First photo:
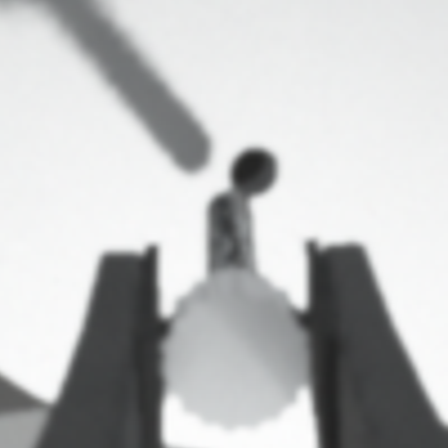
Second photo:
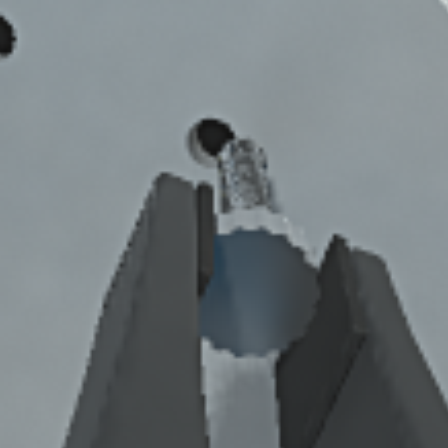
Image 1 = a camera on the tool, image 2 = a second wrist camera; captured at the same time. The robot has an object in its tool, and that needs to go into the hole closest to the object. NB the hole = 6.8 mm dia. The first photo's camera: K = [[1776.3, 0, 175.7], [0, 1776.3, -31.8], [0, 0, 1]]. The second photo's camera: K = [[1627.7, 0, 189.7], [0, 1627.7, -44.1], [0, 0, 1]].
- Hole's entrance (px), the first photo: (254, 172)
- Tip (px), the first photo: (228, 211)
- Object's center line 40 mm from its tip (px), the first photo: (236, 353)
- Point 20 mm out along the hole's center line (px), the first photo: (303, 227)
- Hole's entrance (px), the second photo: (211, 143)
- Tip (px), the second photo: (242, 158)
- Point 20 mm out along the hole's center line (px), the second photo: (175, 178)
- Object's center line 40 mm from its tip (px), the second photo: (249, 284)
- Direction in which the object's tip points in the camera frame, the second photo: [0.01, -0.20, 0.98]
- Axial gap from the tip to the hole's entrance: 7.1 mm
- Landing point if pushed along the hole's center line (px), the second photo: (252, 146)
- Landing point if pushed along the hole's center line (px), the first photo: (213, 192)
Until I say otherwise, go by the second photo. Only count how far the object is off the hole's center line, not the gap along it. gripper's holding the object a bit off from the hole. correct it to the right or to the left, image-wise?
to the left
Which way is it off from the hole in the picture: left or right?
Right
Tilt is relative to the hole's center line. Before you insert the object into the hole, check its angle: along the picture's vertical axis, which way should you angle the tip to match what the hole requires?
Down
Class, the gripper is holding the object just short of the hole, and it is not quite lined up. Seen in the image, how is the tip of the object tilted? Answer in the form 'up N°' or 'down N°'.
up 6°
